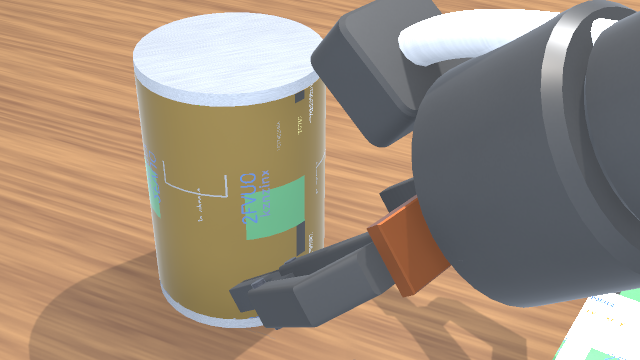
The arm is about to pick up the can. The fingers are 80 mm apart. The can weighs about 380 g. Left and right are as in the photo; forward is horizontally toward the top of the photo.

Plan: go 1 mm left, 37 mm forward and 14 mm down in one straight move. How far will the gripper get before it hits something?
About 19 mm
